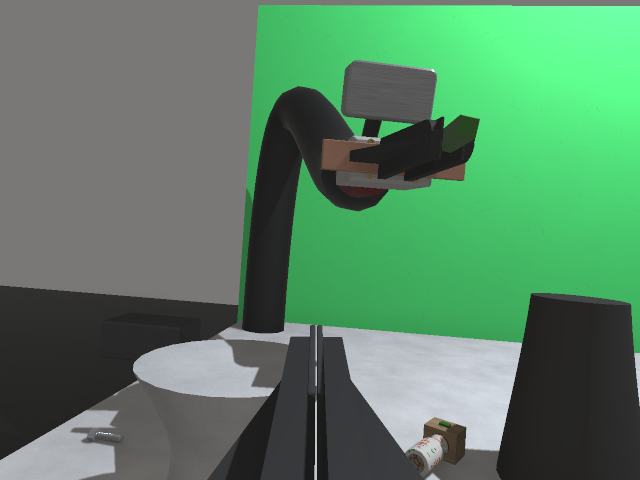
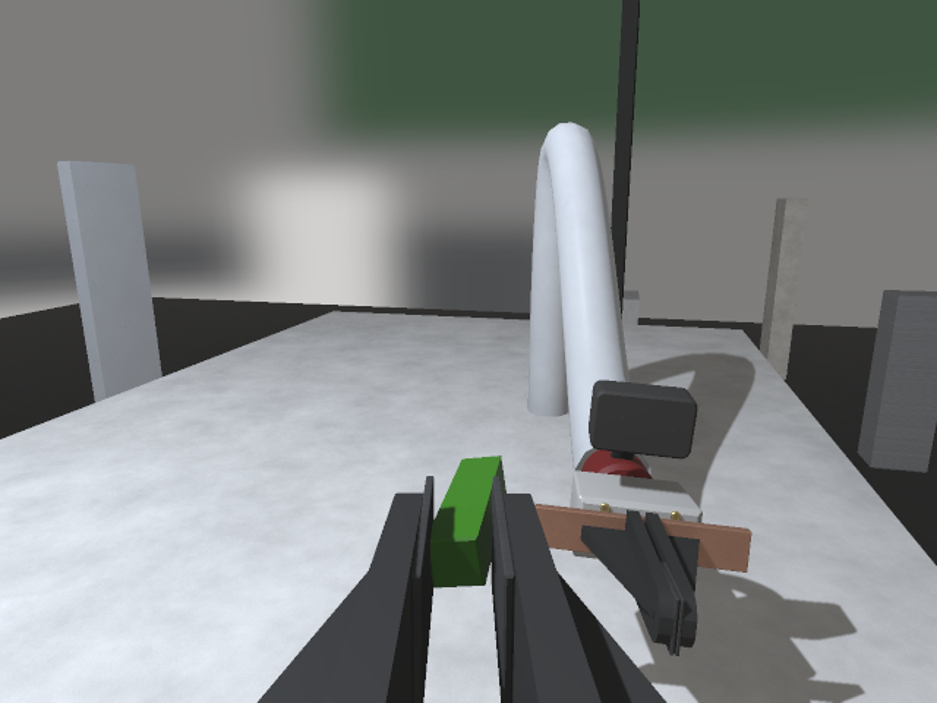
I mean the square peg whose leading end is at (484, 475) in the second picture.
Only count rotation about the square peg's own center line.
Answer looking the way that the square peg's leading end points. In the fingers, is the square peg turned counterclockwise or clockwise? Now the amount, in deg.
Counterclockwise, 9 deg
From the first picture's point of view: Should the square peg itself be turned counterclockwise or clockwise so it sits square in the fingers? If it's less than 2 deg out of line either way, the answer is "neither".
Counterclockwise
